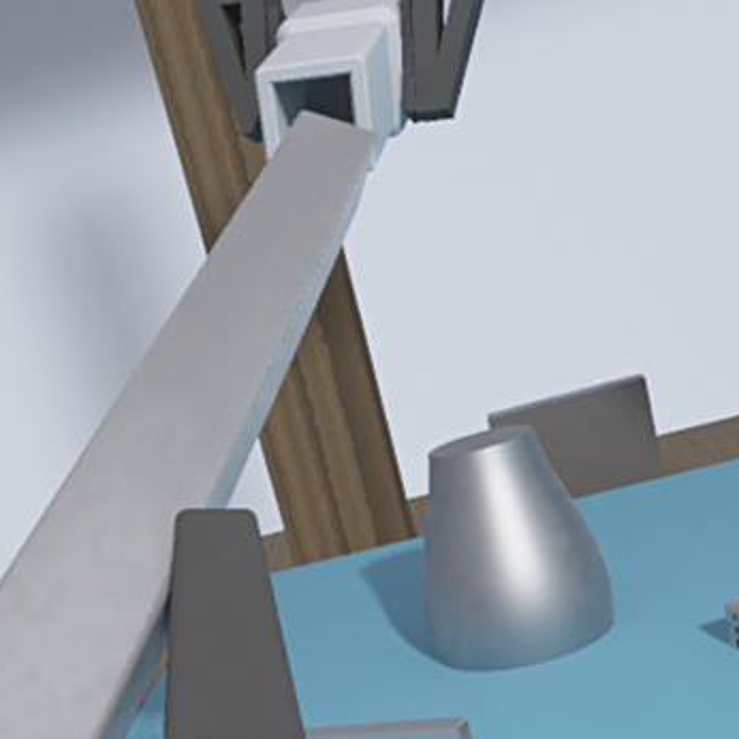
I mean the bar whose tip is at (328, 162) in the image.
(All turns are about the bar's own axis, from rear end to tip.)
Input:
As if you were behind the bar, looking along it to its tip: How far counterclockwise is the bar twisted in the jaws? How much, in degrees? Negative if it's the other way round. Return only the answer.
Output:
-13
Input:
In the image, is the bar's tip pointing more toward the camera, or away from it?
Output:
Away
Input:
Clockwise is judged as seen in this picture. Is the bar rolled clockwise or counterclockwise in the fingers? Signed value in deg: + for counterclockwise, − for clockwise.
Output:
-13
